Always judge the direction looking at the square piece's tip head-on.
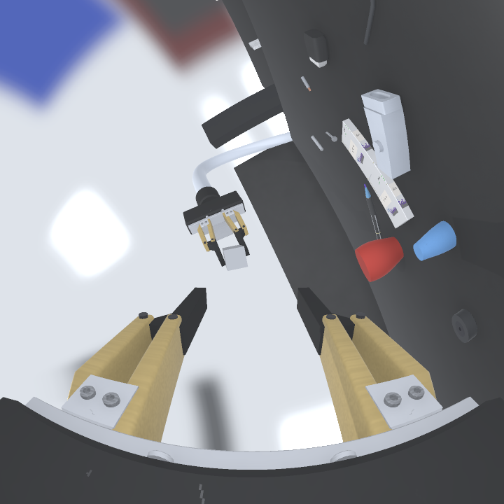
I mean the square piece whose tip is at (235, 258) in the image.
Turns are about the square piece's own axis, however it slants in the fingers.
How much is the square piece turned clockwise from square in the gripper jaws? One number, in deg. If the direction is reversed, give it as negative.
12
